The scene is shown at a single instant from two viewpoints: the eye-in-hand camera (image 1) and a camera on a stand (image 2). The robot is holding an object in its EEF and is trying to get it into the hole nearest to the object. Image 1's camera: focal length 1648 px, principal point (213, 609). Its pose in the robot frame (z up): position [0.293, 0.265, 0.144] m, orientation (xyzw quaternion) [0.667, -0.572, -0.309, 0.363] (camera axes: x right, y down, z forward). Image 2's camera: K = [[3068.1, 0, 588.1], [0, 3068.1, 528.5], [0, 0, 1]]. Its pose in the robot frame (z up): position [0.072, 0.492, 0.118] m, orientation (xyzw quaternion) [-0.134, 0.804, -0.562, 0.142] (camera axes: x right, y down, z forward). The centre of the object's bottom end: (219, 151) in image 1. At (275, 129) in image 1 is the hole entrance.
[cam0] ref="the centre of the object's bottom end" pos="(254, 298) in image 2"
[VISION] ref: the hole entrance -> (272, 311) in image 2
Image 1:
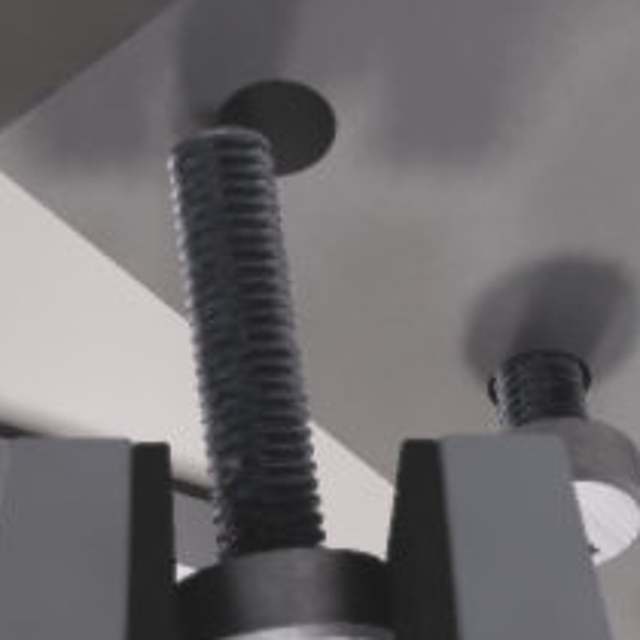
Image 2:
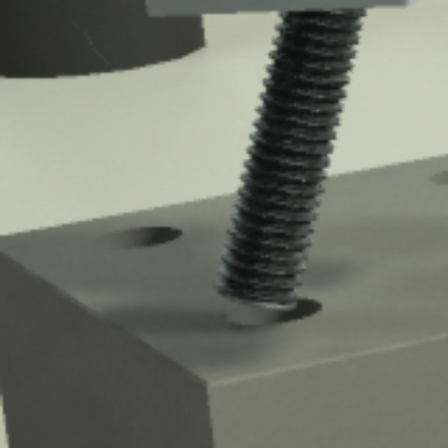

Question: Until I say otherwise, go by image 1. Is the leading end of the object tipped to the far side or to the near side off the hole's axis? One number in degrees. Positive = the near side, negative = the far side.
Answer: +18.5
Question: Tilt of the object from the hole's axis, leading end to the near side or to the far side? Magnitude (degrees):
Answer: Near side, 18.5°
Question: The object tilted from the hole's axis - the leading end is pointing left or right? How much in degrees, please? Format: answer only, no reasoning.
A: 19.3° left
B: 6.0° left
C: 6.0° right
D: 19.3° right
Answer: B
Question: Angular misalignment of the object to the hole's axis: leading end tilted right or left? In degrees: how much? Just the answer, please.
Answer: Left, 6.0°
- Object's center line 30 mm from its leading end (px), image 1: (270, 530)
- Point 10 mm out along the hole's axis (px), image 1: (278, 223)
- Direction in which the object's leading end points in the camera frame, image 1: [-0.12, -0.96, 0.25]
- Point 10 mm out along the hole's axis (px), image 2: (260, 207)
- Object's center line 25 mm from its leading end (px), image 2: (317, 35)
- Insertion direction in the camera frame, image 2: [0.08, 0.94, 0.33]
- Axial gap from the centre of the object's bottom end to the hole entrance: 0.24 cm
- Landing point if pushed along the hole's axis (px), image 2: (257, 323)
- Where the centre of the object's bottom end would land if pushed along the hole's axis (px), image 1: (219, 129)
